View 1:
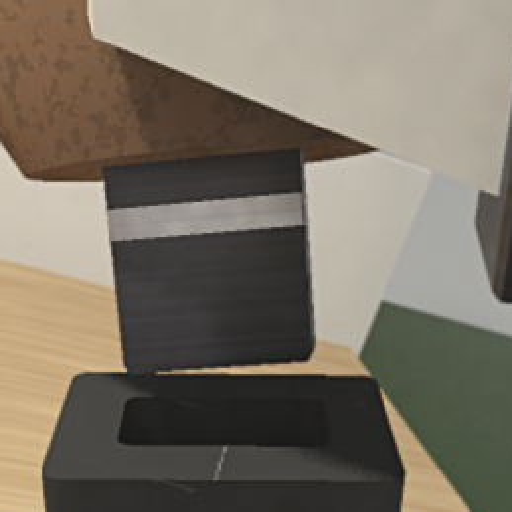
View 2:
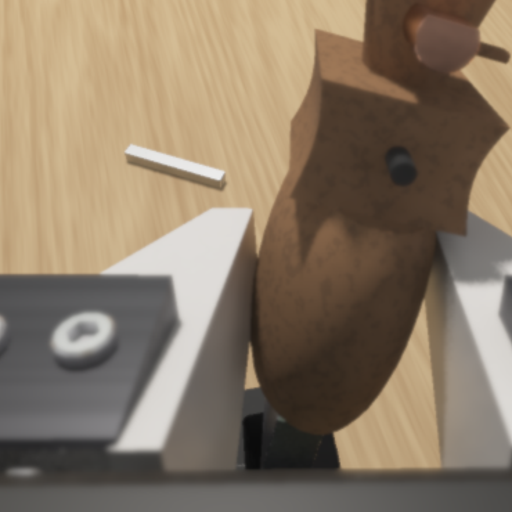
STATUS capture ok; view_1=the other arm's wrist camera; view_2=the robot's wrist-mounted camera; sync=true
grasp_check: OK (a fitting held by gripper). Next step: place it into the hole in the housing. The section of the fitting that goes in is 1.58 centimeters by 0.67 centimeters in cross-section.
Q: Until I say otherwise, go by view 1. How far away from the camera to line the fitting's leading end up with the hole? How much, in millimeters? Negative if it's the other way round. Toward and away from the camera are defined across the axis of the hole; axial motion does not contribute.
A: -2.0
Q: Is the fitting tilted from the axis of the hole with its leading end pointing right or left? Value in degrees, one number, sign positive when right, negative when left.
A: 5
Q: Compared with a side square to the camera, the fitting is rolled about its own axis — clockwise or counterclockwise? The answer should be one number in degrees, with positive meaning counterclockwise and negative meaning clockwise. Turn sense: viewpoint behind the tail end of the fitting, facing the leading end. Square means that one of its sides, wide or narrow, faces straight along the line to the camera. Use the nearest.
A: -9
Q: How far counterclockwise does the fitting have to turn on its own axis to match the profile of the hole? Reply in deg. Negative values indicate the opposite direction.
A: 7
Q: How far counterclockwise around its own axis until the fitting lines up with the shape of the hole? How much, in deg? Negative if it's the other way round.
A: 7
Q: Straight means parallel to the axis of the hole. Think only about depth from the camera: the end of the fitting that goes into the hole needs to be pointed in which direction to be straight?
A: Away from the camera
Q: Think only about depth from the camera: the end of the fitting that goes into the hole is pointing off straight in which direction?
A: Toward the camera
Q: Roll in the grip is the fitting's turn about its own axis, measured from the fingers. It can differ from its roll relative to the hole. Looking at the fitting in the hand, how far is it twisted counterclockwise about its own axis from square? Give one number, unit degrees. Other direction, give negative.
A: 4
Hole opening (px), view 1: [225, 421]
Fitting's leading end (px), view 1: [222, 364]
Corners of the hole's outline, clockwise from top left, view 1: [125, 397], [324, 399], [333, 446], [115, 445]
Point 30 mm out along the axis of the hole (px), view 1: [227, 37]
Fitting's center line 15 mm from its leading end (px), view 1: [207, 181]
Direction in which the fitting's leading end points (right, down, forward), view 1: [0.08, 0.98, 0.20]
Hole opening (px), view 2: [273, 458]
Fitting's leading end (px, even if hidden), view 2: [283, 436]
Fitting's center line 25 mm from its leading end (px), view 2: [327, 301]
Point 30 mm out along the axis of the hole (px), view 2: [250, 315]
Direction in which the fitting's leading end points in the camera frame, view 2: [-0.29, 0.88, 0.37]
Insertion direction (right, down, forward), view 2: [0.02, 0.85, 0.53]
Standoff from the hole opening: 4.4 mm
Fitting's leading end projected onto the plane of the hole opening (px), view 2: [286, 455]
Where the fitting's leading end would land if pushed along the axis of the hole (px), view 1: [222, 410]
